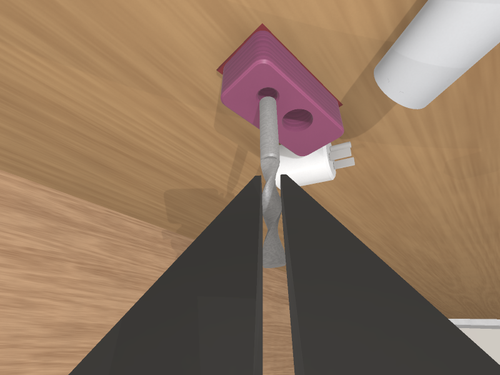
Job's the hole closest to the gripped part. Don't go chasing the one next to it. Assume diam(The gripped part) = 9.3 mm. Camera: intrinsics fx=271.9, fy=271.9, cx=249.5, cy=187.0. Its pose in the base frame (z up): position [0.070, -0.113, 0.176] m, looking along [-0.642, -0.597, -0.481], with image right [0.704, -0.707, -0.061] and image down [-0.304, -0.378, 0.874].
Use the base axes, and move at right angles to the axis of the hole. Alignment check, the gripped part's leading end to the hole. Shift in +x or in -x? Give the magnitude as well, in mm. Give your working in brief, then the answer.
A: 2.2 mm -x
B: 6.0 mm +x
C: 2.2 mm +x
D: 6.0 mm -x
Move right ≈ 0.1 mm, along [0.76, -0.65, -0.05]
Move away from the camera ≈ -3.3 mm, along [-0.65, -0.76, 0.05]
x: 0.1 × 0.76 + -3.3 × -0.65 = 2.2 mm
=> C
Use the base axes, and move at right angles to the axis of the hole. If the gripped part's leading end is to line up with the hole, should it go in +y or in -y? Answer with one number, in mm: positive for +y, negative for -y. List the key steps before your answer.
Move right ≈ 0.1 mm, along [0.76, -0.65, -0.05]
Move away from the camera ≈ -3.3 mm, along [-0.65, -0.76, 0.05]
y: 0.1 × -0.65 + -3.3 × -0.76 = 2.4 mm
=> +2.4
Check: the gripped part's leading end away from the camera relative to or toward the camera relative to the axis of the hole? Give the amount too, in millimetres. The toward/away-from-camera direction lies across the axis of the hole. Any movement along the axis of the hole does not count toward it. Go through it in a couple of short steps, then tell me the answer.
Leading end at [267, 102], hole at [267, 97]
Gap along the axis ≈ 0.2 mm
Pushed straight in, it lands at [267, 101]
Its miss has a component of 4.8 px away from the camera
Scale that way ≈ 1.45 px/mm
Offset = 4.8 / 1.45 = 3.3 mm
=> away, 3.3 mm
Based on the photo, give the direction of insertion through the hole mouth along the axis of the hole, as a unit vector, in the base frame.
[-0.07, 0.00, -1.00]
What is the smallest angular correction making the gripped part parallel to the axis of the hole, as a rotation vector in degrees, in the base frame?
[0, 0, 0]
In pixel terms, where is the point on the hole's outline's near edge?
[267, 88]
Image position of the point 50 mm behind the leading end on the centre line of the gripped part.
[270, 176]
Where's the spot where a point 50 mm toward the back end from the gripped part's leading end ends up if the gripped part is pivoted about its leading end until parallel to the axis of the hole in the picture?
[270, 176]
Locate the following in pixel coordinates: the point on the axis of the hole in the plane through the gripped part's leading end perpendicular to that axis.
[267, 97]
